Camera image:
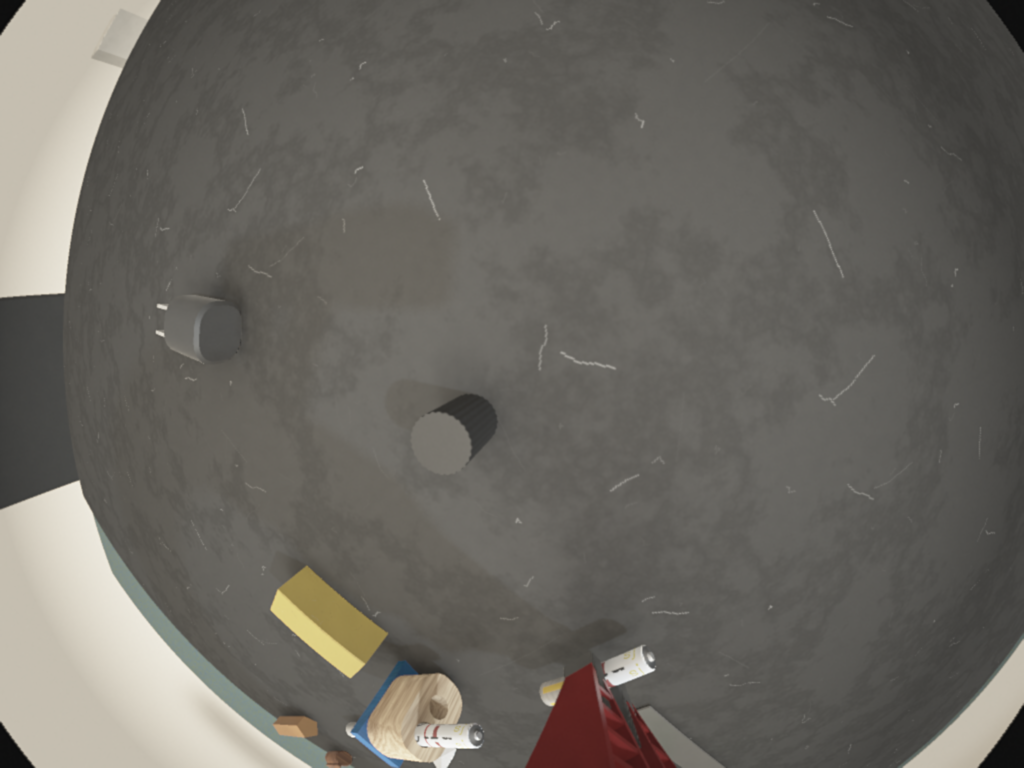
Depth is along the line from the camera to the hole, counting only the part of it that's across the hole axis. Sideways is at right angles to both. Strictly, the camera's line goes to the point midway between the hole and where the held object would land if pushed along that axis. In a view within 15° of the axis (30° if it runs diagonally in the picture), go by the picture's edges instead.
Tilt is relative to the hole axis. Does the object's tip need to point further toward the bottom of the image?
No

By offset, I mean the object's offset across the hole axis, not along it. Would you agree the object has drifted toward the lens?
No

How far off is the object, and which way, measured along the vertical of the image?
1 mm toward the top

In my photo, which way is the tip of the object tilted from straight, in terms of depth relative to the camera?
Away from the camera
